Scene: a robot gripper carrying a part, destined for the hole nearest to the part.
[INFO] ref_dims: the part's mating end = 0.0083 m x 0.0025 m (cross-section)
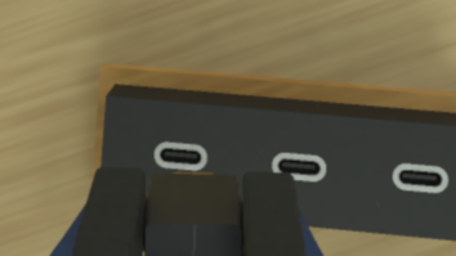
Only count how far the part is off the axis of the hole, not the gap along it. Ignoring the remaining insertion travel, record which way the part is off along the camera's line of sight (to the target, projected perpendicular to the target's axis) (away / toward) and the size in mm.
Toward, 7 mm

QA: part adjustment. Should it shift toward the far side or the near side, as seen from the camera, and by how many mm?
Far side, 7 mm

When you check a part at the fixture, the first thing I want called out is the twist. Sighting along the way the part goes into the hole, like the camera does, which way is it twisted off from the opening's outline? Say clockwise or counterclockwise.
counterclockwise

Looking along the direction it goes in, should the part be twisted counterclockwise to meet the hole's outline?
No.

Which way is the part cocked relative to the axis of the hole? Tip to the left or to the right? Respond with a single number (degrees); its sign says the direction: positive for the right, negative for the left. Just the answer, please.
-3

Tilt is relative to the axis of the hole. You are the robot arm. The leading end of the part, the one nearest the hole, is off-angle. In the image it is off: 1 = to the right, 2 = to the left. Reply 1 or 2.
2

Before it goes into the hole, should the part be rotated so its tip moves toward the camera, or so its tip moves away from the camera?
It should be rotated so its tip moves toward the camera.

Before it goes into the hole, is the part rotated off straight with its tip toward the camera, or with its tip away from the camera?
It's rotated with its tip away from the camera.
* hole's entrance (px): (180, 156)
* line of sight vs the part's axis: 17°
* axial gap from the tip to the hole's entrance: 30 mm
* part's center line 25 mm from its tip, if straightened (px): (182, 246)
